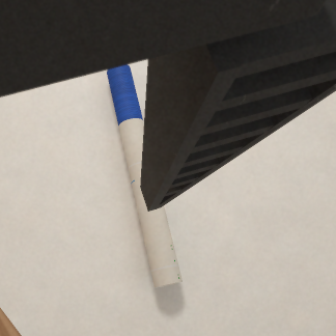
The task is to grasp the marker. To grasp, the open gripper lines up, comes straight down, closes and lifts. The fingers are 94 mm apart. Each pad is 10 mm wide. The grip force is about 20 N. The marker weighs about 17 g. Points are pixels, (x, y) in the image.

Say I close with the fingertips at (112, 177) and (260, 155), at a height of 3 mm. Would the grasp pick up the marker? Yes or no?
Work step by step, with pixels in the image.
Way in: clear.
The fingers overlap it by 13 mm from their tips.
Width at the pads: 15 mm
Once gripped, the pads press on it head-on.
Weight: about 17 g
Center of mass: (141, 167), 2 mm horizontally from the middle of where it's gripped
The pads can hold that.
Answer: Yes
